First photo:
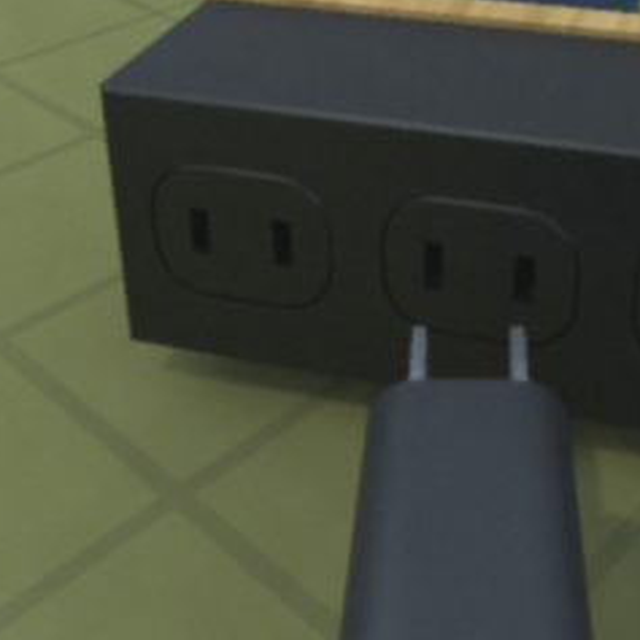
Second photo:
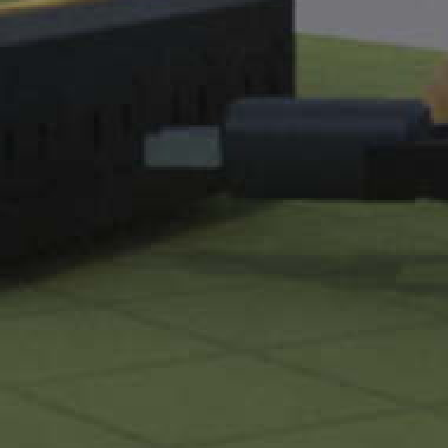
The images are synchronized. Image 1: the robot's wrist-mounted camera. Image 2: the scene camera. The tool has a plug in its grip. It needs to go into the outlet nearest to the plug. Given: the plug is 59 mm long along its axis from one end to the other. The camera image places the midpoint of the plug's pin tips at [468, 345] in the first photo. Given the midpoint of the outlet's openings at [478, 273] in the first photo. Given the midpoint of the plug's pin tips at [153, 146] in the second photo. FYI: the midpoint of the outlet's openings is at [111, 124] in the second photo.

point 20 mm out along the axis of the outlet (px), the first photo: [439, 368]
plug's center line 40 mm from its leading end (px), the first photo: [466, 608]
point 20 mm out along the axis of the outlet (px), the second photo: [193, 129]
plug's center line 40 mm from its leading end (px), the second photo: [337, 149]
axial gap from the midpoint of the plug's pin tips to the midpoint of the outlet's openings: 9.7 mm
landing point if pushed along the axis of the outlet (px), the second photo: [114, 143]
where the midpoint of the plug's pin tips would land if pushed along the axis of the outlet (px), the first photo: [485, 301]

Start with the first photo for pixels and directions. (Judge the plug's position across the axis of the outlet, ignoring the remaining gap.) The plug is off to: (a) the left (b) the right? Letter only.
b

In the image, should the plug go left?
Yes

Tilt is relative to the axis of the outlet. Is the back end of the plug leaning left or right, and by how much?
Right, 13°

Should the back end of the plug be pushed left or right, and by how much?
Left, 13°

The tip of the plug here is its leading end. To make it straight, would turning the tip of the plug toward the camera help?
Yes

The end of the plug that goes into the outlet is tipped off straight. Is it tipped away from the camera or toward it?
away

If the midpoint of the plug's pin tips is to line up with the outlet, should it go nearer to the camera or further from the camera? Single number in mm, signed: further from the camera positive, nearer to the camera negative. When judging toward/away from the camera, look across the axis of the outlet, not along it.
-3.9

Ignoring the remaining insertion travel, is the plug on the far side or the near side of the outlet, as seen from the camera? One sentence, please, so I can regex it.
It is on the far side.
